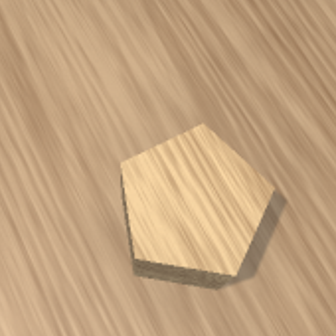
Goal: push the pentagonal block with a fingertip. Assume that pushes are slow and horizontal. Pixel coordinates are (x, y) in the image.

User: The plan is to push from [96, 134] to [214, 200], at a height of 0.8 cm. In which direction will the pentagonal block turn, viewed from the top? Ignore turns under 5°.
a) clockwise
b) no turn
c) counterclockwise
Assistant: a
